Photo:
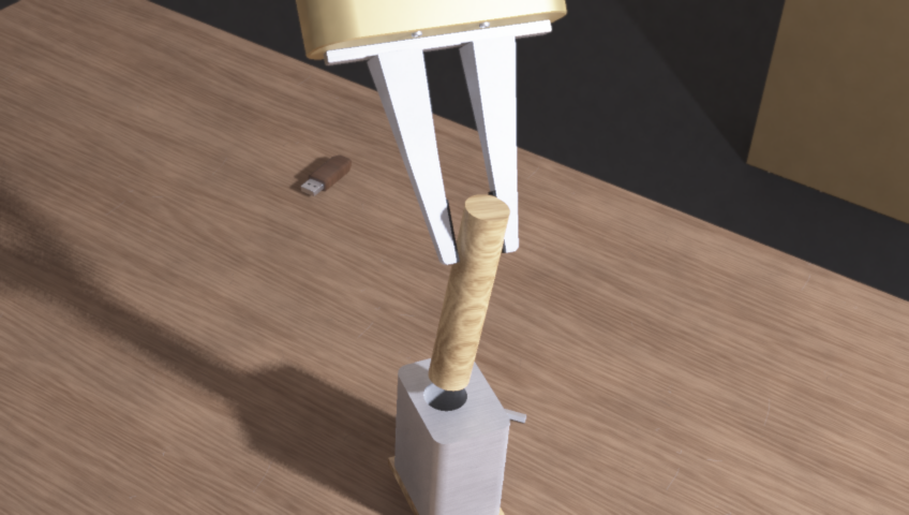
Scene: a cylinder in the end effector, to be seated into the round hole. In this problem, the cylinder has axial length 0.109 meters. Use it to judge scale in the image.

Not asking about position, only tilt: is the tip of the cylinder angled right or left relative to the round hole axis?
left
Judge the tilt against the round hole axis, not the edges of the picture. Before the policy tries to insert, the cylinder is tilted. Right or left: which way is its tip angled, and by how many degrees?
Left, 7 degrees
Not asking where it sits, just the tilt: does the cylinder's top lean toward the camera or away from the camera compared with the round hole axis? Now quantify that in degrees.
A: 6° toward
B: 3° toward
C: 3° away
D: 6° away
C
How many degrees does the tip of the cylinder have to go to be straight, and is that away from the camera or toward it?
3°, away from the camera
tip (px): (448, 376)
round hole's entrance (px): (445, 395)
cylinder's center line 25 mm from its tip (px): (457, 340)
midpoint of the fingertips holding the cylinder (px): (479, 257)
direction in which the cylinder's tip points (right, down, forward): [-0.17, 0.79, 0.59]
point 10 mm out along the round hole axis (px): (446, 381)
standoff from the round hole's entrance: 14 mm
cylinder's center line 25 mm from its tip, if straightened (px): (451, 341)
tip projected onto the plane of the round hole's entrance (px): (447, 395)
